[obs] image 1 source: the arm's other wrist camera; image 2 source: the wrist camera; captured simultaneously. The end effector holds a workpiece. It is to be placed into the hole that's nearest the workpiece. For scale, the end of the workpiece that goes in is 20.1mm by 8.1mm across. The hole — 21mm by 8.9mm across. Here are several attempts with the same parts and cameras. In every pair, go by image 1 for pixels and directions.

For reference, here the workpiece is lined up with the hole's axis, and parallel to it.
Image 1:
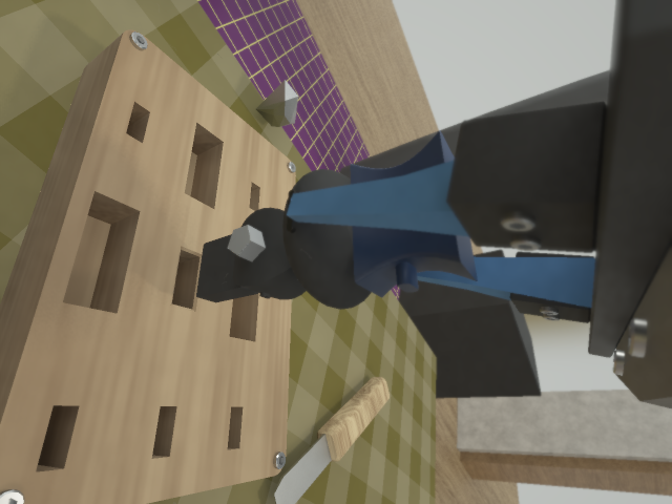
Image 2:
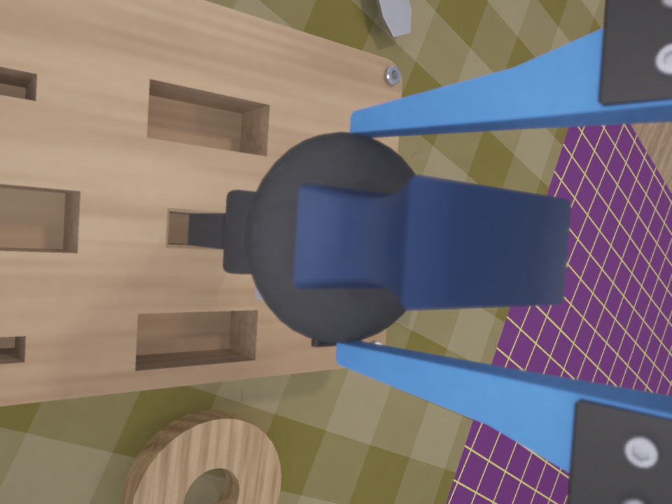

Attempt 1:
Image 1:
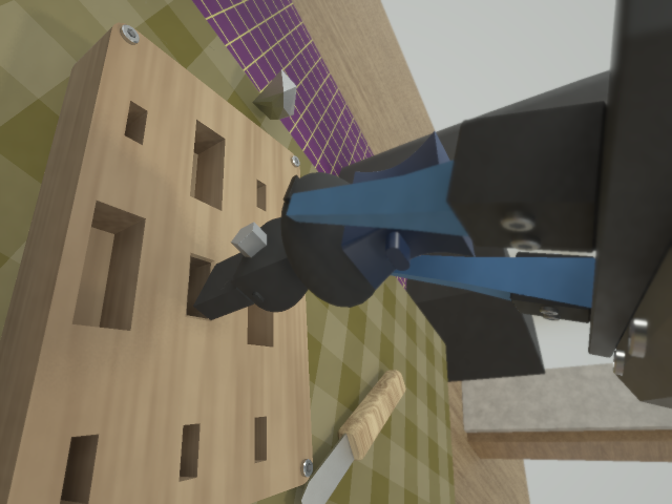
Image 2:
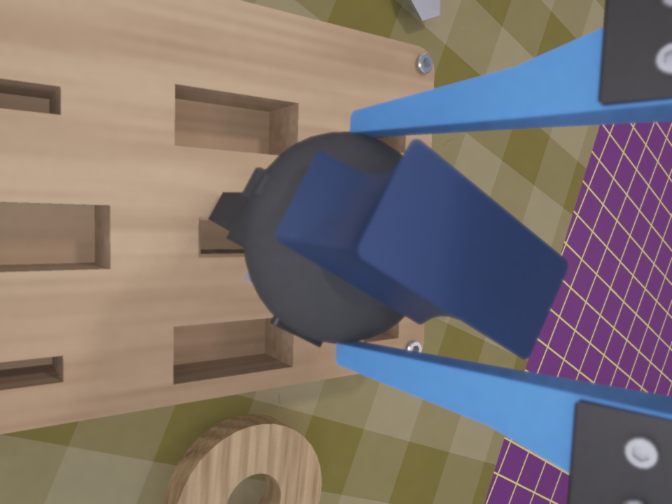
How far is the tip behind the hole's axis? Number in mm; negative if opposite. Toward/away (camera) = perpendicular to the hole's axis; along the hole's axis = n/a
+3

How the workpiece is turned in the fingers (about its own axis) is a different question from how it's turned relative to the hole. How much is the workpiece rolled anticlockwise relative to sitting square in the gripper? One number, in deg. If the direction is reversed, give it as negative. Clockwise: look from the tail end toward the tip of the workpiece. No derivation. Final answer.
-25
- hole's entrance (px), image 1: [201, 286]
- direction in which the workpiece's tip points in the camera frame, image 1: [-0.81, 0.34, 0.48]
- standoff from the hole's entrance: 2 mm

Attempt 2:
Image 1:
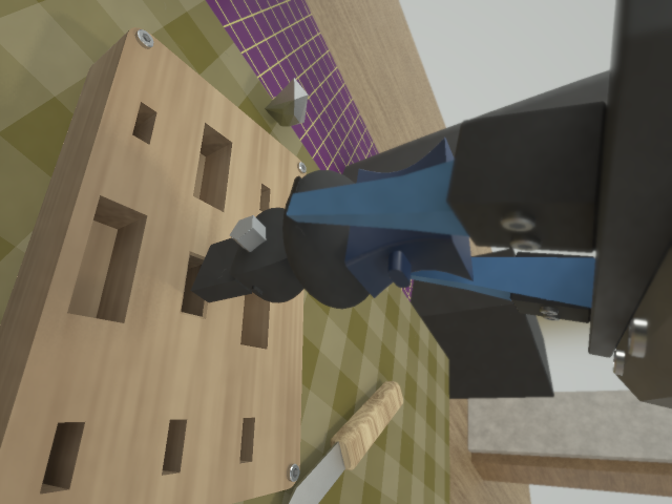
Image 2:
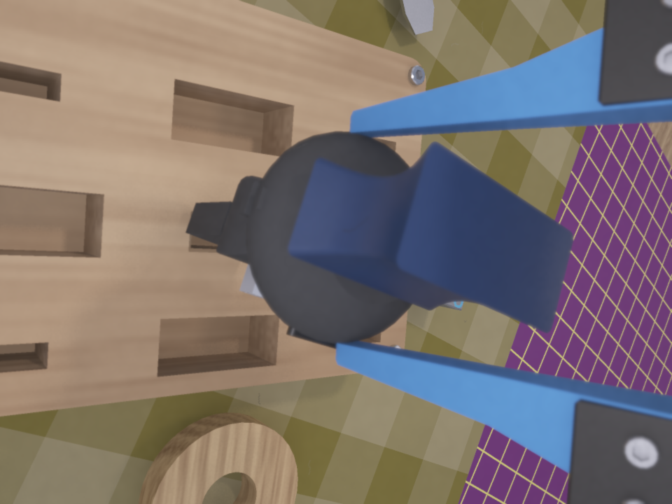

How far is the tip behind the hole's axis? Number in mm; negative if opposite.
+2

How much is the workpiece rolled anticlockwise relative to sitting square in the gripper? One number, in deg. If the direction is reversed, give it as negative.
-17
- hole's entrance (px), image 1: [197, 285]
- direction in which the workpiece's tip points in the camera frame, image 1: [-0.84, 0.22, 0.49]
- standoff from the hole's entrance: 4 mm
